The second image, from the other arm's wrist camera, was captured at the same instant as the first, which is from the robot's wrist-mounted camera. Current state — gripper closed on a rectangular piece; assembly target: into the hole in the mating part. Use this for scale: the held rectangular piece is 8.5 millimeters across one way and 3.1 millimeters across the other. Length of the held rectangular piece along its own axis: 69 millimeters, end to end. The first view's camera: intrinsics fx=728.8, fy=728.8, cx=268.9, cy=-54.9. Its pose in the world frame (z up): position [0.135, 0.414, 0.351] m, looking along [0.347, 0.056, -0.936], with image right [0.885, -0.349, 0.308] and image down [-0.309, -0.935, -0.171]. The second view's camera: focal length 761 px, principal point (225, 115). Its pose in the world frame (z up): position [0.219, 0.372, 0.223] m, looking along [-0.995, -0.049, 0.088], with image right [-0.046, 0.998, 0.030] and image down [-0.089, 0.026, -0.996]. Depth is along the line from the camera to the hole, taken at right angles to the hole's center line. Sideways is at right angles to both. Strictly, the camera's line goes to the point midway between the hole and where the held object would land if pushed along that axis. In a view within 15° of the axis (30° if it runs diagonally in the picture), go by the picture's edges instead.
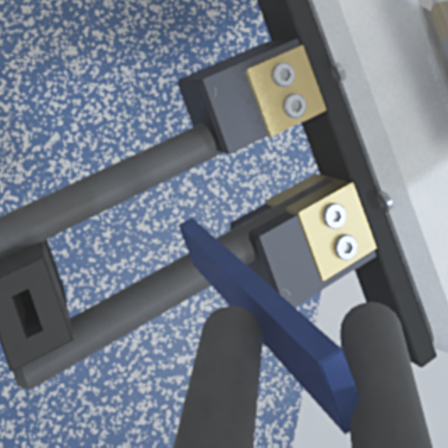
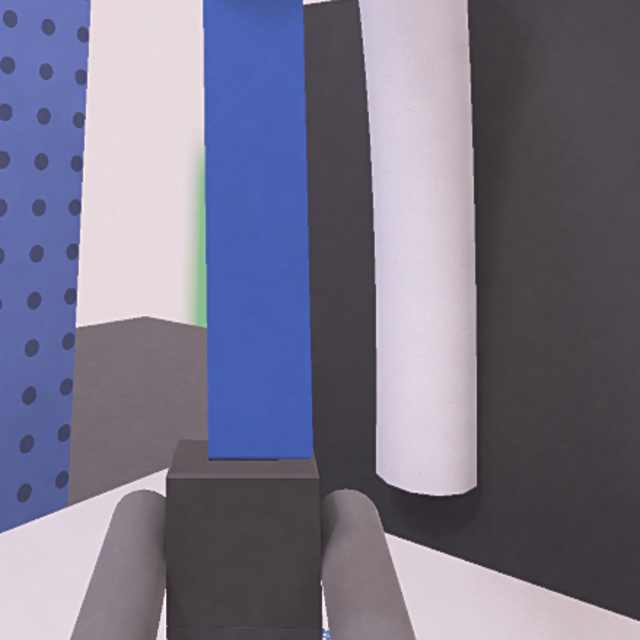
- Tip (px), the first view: (192, 240)
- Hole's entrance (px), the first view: (27, 313)
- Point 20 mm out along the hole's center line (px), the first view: (28, 353)
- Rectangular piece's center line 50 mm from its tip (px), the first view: (281, 330)
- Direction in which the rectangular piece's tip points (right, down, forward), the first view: [-0.34, 0.14, 0.93]
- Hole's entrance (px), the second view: (243, 455)
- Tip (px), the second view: (260, 453)
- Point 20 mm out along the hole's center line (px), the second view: (240, 293)
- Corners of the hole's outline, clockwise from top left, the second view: (209, 450), (278, 450), (278, 460), (207, 460)
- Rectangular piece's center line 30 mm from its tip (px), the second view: (254, 94)
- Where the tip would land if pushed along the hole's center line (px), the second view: (262, 599)
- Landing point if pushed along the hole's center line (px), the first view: (180, 227)

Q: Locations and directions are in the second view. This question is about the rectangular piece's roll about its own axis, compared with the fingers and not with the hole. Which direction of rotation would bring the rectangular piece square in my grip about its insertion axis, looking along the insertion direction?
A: Clockwise

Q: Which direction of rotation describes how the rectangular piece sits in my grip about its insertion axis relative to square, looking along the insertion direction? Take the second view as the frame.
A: Counterclockwise

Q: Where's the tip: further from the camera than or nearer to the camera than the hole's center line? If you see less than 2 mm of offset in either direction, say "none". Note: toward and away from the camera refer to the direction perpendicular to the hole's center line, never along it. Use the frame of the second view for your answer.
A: Nearer

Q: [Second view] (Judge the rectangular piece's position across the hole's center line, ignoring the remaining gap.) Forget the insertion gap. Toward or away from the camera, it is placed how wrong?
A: Too much toward the camera

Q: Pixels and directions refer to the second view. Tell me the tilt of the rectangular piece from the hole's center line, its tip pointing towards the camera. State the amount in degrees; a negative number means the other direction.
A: -1

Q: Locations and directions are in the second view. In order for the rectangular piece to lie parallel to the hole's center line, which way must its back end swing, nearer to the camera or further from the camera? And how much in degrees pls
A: Further, 1°

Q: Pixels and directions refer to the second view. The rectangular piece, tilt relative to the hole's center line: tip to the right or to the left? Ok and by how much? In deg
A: 0°

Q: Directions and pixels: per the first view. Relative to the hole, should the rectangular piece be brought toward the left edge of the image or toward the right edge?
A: It should be brought toward the left edge.

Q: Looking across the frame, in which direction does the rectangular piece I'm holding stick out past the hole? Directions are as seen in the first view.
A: To the right.
